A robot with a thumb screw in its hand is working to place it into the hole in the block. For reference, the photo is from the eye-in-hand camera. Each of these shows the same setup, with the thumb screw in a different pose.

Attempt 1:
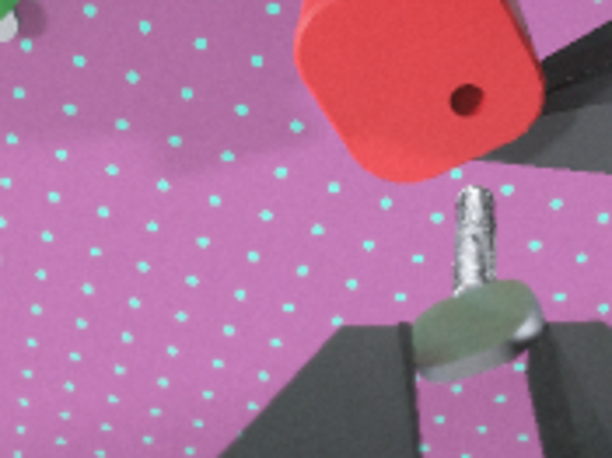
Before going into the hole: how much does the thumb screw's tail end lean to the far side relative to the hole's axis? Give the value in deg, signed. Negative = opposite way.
1
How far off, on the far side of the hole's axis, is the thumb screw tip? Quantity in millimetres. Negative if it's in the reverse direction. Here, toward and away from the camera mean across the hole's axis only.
1
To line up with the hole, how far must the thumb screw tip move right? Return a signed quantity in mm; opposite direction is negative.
1
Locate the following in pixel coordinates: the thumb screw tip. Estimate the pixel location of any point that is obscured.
[476, 200]
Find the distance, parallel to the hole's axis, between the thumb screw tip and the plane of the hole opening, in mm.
20 mm

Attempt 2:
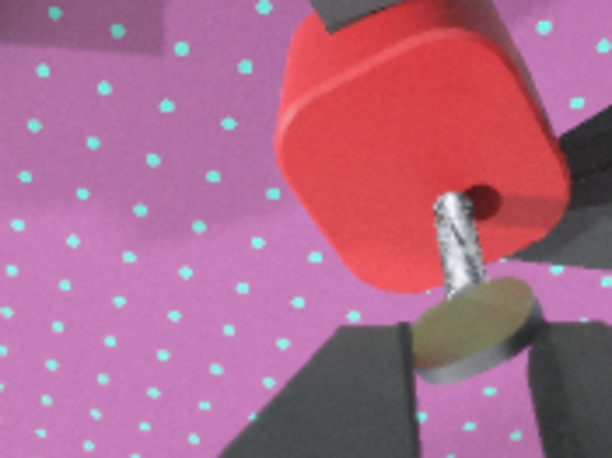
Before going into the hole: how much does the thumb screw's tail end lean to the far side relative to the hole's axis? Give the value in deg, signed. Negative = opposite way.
0
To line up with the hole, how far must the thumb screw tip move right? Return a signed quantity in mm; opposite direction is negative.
3
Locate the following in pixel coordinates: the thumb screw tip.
[452, 207]
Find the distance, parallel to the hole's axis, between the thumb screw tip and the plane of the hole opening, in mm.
0 mm

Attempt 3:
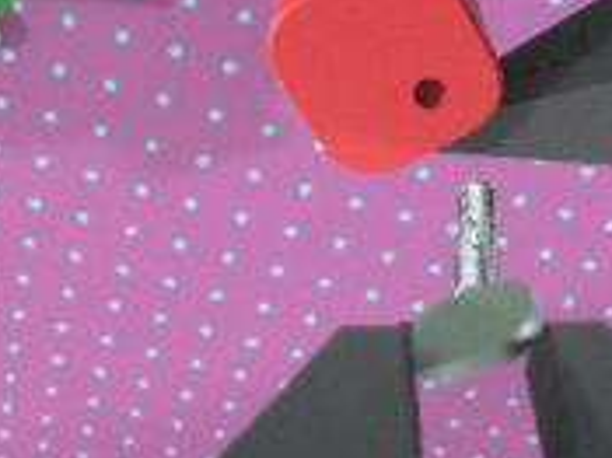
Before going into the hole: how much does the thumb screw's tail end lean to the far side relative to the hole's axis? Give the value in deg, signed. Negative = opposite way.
3
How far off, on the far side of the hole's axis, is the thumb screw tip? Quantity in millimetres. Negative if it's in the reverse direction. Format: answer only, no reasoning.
-1
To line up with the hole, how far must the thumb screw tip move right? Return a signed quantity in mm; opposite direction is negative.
-3
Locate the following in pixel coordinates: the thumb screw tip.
[478, 196]
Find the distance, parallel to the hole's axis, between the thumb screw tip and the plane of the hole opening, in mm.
28 mm

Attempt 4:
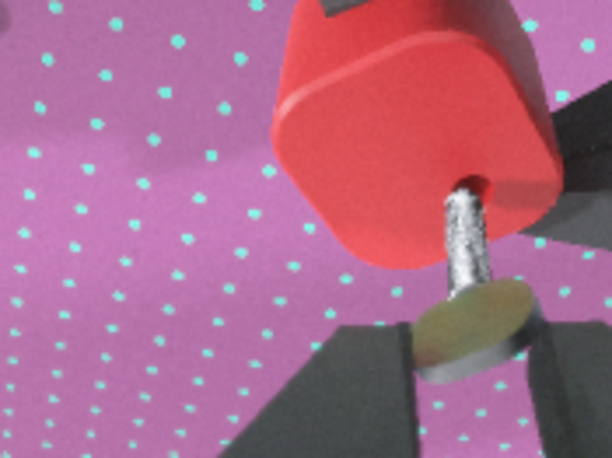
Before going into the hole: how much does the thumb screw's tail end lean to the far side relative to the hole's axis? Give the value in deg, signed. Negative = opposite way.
-8
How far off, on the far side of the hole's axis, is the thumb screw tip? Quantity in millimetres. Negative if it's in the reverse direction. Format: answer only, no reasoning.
0
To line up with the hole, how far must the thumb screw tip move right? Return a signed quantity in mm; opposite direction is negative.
1
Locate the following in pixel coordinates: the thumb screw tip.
[464, 206]
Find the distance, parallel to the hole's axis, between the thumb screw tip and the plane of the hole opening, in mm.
2 mm

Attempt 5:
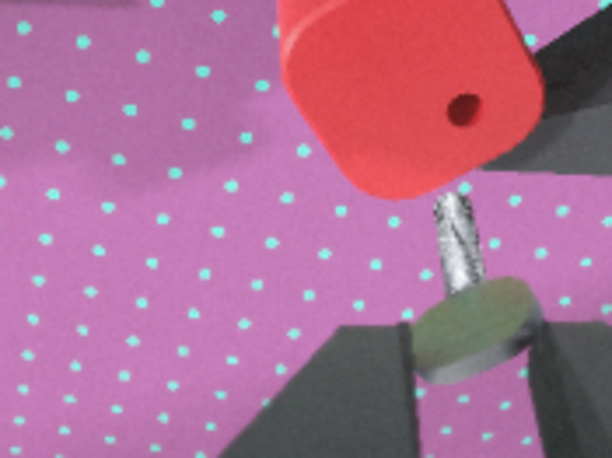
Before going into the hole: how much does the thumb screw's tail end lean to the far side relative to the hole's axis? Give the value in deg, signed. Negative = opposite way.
-3
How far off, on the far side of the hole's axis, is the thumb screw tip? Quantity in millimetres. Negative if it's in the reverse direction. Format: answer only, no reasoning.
2
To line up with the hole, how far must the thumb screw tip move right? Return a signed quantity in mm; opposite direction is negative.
5
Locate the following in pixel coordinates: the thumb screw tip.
[452, 207]
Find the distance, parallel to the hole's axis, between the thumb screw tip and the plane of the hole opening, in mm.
14 mm

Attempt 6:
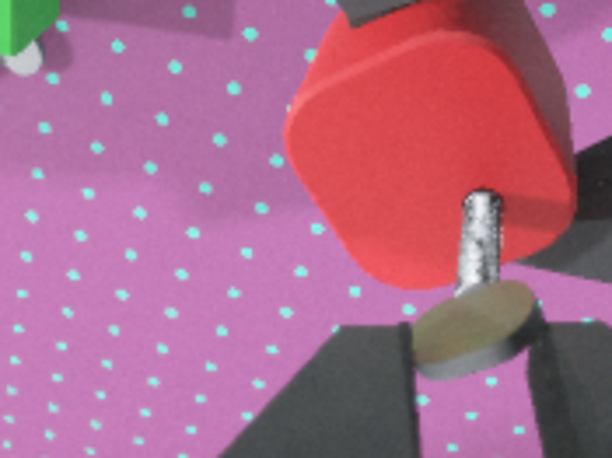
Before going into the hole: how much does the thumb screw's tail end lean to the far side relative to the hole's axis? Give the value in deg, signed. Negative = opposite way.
0
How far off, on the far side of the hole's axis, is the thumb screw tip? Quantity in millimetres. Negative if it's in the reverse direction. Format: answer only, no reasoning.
0
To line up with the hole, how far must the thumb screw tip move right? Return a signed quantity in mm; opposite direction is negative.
0
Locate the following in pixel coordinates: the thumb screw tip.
[483, 207]
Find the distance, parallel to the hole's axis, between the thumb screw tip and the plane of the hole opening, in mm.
0 mm

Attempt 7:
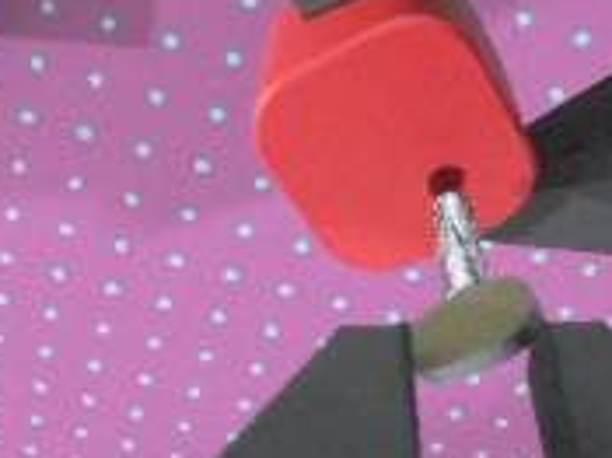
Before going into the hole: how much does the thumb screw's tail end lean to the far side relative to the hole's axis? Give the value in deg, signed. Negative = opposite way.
0
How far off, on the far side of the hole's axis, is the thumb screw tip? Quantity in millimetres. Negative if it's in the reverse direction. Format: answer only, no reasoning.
0
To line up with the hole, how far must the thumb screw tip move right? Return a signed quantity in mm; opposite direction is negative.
0
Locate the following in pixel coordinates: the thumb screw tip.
[452, 207]
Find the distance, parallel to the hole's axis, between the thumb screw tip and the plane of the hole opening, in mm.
5 mm

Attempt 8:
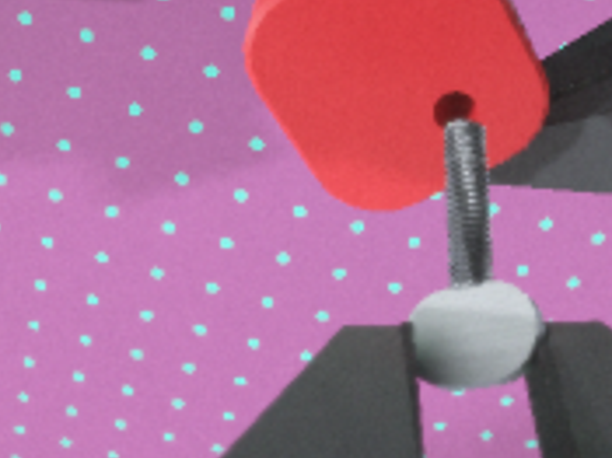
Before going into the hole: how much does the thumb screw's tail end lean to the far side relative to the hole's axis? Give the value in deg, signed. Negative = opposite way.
34
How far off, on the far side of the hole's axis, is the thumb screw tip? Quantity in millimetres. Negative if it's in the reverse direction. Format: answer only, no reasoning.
-1
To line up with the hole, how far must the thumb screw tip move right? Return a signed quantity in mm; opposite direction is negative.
-1
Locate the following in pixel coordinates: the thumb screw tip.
[464, 129]
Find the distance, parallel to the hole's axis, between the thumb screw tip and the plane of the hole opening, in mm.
7 mm
